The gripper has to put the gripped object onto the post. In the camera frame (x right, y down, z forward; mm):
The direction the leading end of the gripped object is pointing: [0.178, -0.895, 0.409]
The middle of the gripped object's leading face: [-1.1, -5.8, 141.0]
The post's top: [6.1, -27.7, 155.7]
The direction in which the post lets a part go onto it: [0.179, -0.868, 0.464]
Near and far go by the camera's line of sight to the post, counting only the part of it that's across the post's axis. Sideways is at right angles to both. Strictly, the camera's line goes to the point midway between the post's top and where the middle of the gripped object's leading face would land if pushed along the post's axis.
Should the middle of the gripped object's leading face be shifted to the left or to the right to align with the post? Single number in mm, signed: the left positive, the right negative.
-3

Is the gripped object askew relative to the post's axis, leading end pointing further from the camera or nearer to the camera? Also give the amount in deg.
nearer, 3 degrees

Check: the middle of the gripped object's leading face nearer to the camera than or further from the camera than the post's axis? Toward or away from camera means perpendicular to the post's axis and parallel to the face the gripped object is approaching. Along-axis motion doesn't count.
nearer
